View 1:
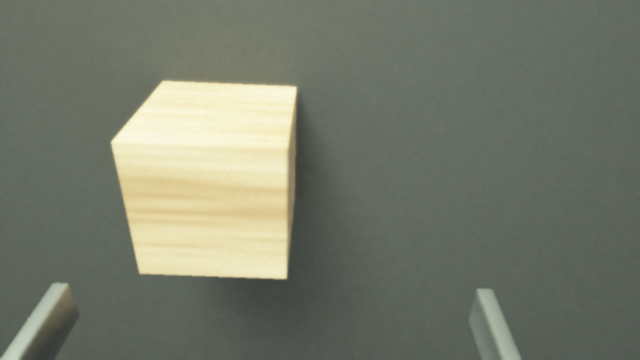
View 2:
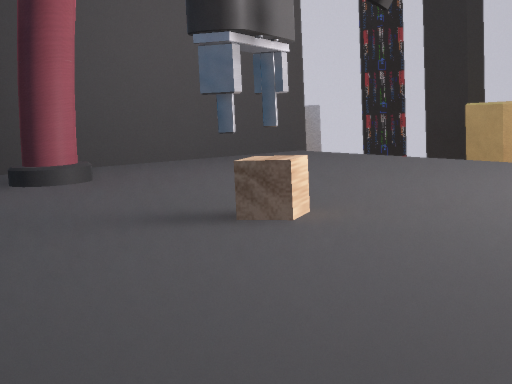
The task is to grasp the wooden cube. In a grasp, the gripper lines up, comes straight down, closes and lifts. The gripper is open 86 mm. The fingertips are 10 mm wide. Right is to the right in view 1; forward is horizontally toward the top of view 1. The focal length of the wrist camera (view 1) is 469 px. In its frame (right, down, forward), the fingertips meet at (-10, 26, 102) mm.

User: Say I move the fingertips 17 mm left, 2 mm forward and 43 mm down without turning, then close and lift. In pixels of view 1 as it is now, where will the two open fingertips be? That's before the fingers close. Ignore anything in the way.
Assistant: (82, 183) and (375, 186)

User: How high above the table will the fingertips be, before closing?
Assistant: 16 mm

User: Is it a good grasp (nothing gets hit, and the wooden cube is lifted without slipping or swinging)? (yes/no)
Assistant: yes

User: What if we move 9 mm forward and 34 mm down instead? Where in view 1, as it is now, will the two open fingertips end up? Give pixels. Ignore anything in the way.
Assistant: (123, 181) and (443, 185)

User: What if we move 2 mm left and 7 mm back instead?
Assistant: (75, 319) and (456, 325)

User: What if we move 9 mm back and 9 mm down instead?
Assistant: (103, 295) and (455, 300)

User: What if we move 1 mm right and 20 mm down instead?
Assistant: (116, 240) and (456, 245)

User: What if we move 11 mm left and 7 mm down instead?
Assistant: (43, 274) and (416, 279)
